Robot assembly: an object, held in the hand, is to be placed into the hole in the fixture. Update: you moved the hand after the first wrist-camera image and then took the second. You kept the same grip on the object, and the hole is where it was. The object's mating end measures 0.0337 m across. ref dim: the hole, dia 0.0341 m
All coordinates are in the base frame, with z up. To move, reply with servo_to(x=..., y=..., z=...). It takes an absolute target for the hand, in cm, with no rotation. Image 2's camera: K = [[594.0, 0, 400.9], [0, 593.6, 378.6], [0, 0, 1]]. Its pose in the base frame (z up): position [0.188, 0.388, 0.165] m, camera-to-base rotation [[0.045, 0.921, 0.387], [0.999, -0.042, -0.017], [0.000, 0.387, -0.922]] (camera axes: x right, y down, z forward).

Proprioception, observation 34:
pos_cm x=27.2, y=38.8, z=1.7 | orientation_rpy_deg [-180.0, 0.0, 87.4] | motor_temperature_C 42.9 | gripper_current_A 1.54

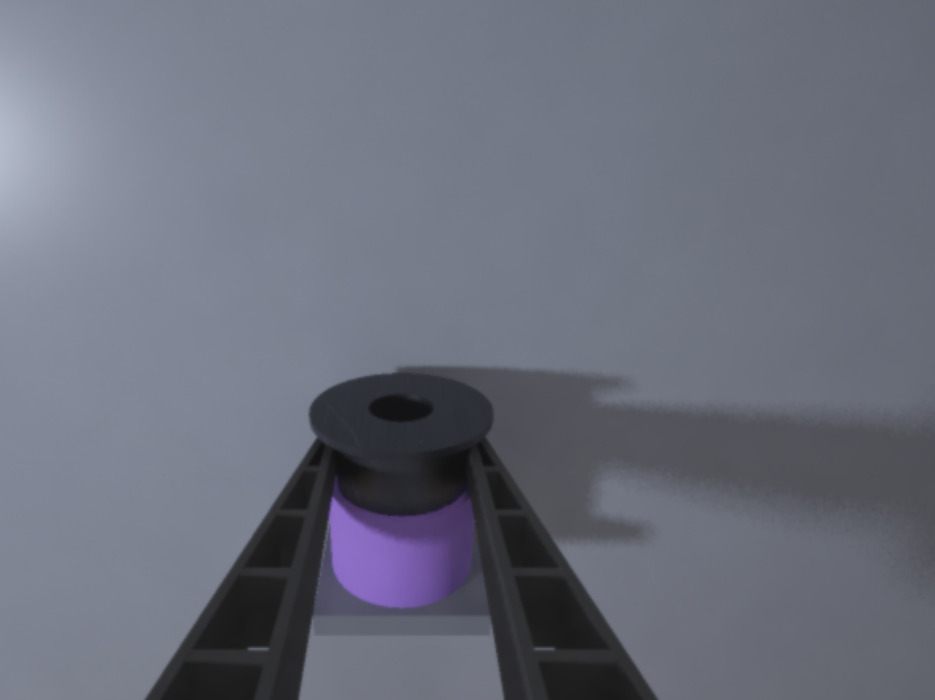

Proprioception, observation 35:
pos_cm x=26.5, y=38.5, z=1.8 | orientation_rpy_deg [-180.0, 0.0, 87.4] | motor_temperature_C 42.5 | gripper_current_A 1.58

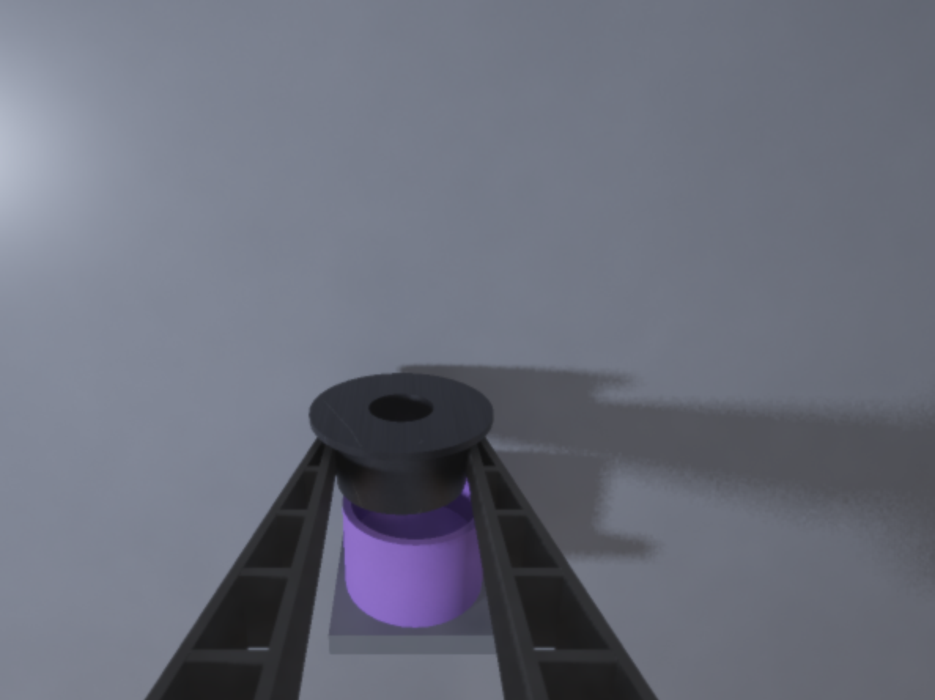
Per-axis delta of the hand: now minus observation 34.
x=-0.7, y=-0.3, z=0.1

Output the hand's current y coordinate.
38.5
